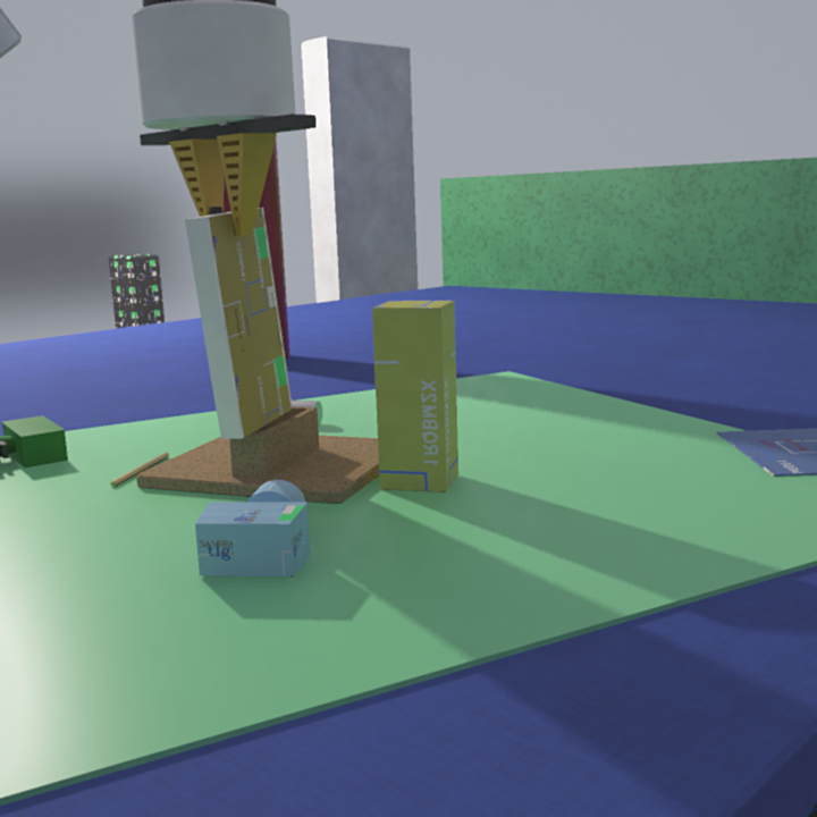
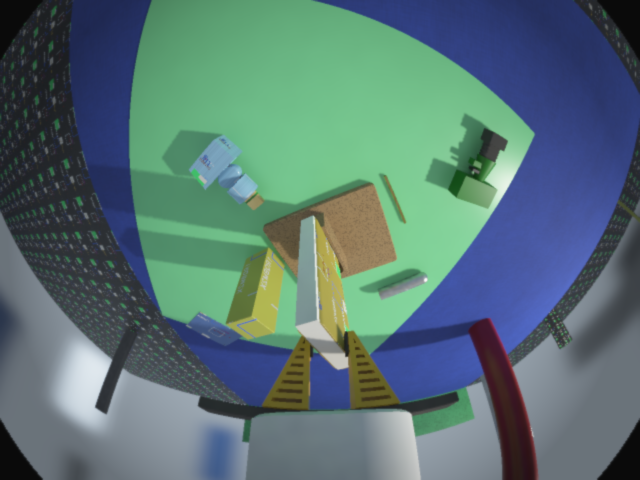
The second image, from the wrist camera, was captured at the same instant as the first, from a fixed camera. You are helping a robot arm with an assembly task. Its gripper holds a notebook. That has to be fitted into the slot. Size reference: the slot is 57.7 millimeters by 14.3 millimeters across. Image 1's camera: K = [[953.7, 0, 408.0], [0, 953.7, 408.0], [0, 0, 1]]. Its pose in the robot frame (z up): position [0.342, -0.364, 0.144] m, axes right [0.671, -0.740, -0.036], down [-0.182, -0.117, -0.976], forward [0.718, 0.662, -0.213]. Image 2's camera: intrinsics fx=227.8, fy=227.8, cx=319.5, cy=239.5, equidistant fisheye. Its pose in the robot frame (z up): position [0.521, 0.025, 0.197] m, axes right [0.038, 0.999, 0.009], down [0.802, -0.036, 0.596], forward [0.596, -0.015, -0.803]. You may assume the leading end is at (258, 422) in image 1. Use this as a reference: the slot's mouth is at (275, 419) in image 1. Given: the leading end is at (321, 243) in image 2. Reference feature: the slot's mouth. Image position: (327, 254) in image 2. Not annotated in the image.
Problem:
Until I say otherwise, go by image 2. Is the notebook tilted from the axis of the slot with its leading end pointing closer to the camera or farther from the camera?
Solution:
Farther
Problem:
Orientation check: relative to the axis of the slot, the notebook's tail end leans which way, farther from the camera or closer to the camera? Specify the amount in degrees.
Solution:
Closer, 4.2°
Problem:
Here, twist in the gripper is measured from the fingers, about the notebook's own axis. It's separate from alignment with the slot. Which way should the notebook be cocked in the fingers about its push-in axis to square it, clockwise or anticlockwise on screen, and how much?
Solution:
clockwise, 24.9°
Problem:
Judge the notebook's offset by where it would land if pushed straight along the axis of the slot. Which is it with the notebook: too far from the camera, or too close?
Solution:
Too close to the camera, 16.0 mm.
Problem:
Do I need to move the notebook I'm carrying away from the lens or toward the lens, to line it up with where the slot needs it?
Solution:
I need to move it away from the lens.
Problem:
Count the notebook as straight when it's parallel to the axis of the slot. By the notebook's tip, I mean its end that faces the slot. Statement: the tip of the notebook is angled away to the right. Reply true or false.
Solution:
false
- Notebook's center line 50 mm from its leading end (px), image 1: (244, 328)
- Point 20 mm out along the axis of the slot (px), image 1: (272, 382)
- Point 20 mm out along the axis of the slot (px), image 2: (328, 269)
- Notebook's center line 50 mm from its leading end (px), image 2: (324, 280)
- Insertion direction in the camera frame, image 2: [-0.01, -0.60, 0.80]
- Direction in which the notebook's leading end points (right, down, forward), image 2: [-0.04, -0.53, 0.84]
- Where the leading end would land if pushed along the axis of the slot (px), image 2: (321, 241)
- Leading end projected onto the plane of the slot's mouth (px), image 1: (259, 426)
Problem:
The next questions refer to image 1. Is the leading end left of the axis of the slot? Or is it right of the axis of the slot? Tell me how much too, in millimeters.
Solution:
Left, 8.7 mm
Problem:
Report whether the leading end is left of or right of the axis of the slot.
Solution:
Left
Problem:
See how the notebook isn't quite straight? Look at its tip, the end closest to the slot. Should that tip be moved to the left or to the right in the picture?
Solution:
Left
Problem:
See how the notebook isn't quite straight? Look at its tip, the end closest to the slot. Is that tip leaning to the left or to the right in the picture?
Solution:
Right
